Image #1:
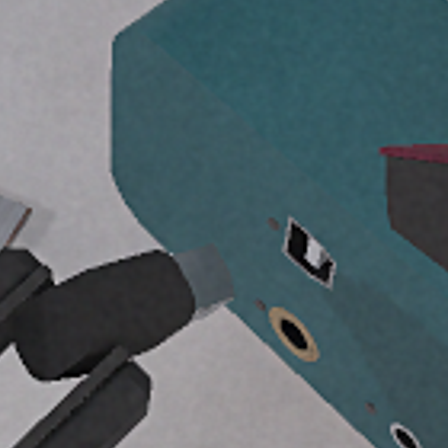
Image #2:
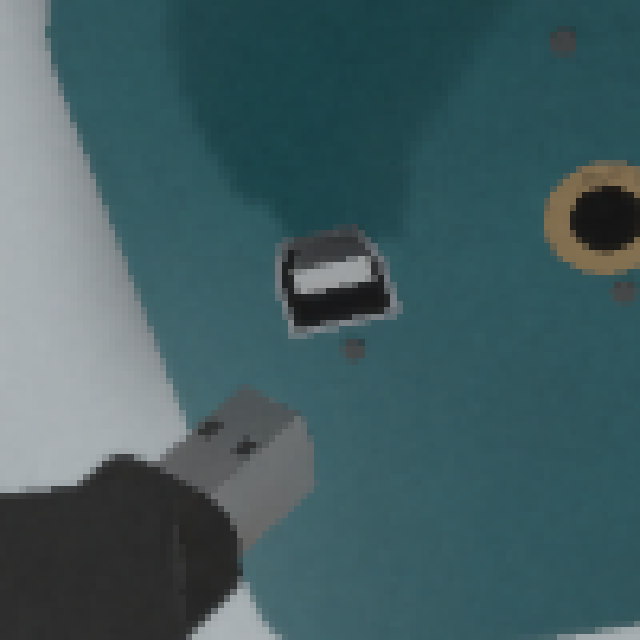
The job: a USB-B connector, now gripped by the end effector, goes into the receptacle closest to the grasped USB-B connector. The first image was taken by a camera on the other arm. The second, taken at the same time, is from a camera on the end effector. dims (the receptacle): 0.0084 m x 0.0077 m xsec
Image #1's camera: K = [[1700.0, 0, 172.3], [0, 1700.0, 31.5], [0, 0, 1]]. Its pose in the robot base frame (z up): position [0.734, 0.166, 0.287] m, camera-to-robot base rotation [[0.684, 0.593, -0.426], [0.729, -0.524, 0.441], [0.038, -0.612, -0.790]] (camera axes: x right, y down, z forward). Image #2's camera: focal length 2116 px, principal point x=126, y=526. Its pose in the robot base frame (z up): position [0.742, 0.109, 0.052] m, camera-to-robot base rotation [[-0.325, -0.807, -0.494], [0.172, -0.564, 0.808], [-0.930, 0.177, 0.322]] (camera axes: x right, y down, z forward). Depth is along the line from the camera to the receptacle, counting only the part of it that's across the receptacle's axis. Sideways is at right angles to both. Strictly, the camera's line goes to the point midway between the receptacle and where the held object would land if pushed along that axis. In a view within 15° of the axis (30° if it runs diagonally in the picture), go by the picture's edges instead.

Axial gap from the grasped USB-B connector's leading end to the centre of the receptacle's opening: 0.0149 m
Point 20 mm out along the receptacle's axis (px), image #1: x=202, y=345
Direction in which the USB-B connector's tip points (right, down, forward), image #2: [0.66, -0.58, 0.48]
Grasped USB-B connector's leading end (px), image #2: x=276, y=431
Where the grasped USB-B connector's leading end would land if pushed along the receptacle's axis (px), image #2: x=296, y=338
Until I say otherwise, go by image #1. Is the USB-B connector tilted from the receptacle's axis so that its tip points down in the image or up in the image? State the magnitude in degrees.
12° down
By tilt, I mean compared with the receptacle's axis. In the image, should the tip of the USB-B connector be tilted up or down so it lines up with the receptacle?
up
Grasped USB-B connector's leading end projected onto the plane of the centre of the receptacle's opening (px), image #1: x=288, y=215
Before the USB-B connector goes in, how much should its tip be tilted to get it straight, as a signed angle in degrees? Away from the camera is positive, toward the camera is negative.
-32°
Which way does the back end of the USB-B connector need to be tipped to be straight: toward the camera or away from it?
The back end needs to be tipped away from the camera.
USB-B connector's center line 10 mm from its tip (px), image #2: x=194, y=504
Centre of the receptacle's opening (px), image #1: x=309, y=255
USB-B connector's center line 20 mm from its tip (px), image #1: x=111, y=313
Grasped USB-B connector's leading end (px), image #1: x=208, y=281
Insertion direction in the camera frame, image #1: [0.73, -0.52, 0.44]
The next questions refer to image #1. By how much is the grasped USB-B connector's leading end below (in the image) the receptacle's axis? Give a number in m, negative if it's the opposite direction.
-0.0058
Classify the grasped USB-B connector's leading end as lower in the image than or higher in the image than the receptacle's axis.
Higher
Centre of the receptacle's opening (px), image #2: x=332, y=280
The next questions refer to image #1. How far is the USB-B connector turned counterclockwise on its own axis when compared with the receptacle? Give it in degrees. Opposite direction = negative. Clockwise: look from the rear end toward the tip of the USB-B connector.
-20
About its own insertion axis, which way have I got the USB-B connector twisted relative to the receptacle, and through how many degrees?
Clockwise, through 20 degrees.
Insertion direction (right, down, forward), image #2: [0.17, -0.56, 0.81]
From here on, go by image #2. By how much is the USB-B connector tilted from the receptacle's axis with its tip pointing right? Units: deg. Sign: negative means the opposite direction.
30
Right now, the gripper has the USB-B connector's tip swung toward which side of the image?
Right
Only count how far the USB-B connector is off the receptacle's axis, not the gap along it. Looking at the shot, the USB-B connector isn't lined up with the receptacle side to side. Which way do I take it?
Right
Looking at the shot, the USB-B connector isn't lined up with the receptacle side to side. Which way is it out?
Left
